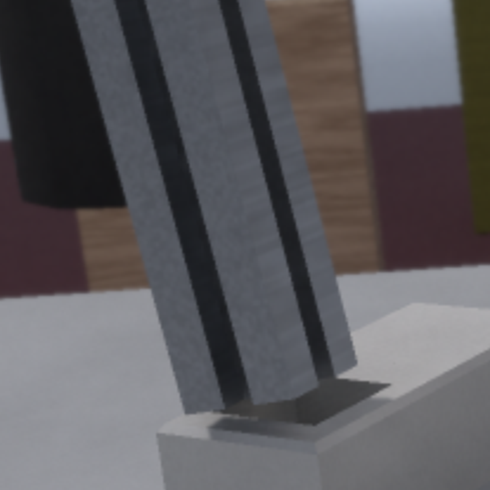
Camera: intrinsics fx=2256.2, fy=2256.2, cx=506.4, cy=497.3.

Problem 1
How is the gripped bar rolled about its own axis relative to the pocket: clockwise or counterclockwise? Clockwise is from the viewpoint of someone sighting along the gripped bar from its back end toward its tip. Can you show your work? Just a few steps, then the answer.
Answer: Across its tip, its midline runs from [219, 397] to [327, 381]
Matched to the pocket, that would run from [225, 395] to [321, 384]
So it's rolled about 9° counterclockwise
So: Counterclockwise

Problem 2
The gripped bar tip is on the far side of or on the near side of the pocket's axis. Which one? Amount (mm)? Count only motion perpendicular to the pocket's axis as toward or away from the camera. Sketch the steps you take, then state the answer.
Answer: Tip at [272, 389], pocket at [302, 398]
Gap along the axis ≈ 3.8 mm
Pushed straight in, it lands at [275, 412]
Its miss has a component of 10.8 px to the near side
Scale that way ≈ 1.94 px/mm
Offset = 10.8 / 1.94 = 5.6 mm
So: Near side, 5.6 mm

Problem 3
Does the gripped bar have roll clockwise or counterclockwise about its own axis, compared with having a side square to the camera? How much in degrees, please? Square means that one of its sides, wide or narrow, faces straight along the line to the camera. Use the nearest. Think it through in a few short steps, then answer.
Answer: Across its tip, its midline runs from [219, 397] to [327, 381]
Square to the camera, that would run from [209, 406] to [335, 373]
So it's rolled about 34° clockwise
So: Clockwise, 34 deg

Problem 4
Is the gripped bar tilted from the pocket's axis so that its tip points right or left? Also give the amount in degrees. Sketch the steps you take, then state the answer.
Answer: Tip at [272, 389]
50 mm back along its center line: [187, 69]
If it were straight, that would be at [228, 66]
The difference has a component of 41.8 px left
At about 6.78 px/mm, that's 41.8 / 6.78 = 6.2 mm
Its back end leans asin(6.2 / 50) = 7° that way, so its tip points right
So: Right, 7 deg

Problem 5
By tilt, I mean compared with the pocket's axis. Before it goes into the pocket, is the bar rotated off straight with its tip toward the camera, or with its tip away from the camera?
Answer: It's rotated with its tip toward the camera.
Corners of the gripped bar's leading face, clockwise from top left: [185, 415], [252, 381], [358, 364], [294, 398]
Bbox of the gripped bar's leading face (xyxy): [185, 364, 358, 415]
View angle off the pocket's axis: 72 deg
